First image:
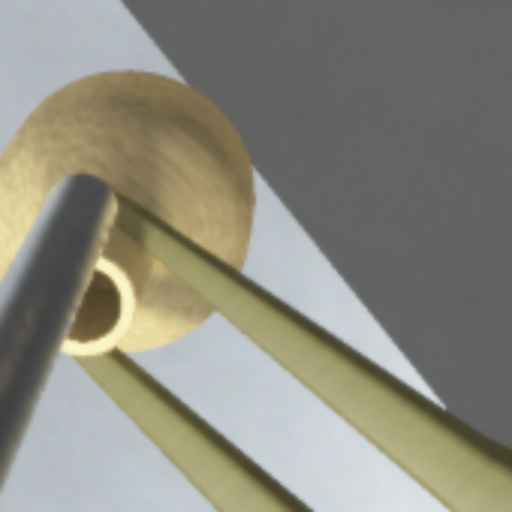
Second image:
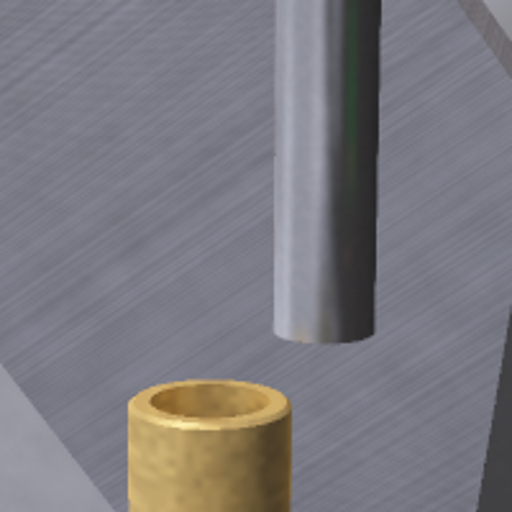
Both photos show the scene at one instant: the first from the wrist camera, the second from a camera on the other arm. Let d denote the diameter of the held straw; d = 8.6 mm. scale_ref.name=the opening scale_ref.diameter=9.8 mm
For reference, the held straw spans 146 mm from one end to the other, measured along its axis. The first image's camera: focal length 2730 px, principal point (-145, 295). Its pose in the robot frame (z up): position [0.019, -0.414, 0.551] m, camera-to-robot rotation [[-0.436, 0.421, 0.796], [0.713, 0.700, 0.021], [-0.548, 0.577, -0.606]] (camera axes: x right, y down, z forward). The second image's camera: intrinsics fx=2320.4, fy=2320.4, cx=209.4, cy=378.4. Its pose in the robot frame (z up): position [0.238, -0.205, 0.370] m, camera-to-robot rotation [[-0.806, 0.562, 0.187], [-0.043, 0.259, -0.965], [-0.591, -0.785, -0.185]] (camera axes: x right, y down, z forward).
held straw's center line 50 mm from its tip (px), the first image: (35, 303)
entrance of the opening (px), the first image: (82, 304)
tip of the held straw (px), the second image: (323, 331)
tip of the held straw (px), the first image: (81, 208)
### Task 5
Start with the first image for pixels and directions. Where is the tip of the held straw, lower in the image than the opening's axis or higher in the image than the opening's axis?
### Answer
higher
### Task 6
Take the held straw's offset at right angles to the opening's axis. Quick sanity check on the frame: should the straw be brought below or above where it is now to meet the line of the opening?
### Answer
Below
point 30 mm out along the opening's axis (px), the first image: (57, 365)
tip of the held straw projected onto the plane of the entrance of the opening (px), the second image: (323, 372)
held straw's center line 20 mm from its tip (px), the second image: (327, 95)
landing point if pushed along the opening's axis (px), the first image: (84, 202)
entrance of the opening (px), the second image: (209, 400)
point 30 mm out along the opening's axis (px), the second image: (209, 30)
